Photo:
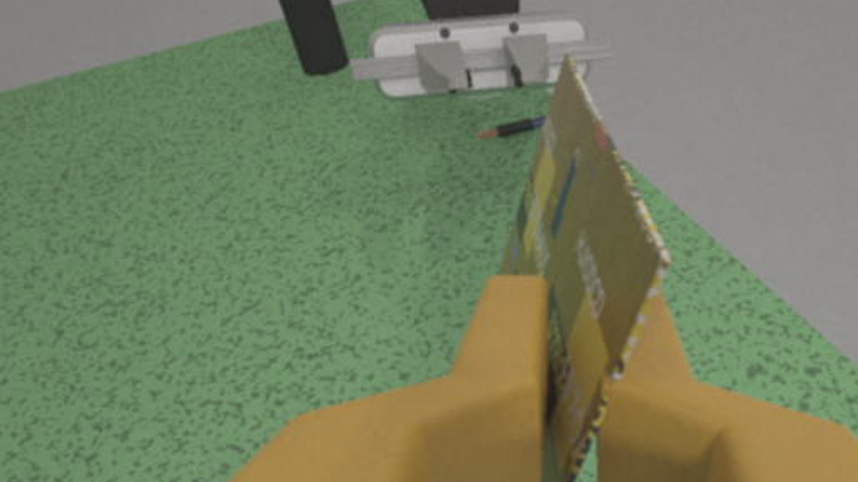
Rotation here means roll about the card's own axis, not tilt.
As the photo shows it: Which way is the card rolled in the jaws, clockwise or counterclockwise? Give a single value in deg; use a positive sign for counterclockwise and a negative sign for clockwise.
-17

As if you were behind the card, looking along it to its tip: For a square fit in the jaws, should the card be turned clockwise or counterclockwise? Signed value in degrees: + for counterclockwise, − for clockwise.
17

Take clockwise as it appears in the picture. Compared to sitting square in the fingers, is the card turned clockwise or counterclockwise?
Clockwise

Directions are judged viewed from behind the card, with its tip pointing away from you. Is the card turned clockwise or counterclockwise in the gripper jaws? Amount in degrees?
17° clockwise
